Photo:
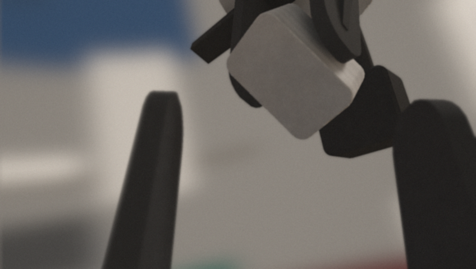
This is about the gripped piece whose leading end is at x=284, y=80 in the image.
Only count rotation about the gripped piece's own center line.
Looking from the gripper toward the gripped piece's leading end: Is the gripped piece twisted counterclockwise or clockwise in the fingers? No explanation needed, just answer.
clockwise
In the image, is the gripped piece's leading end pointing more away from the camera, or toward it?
toward
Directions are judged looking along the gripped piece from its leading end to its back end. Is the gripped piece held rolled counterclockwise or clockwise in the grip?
counterclockwise
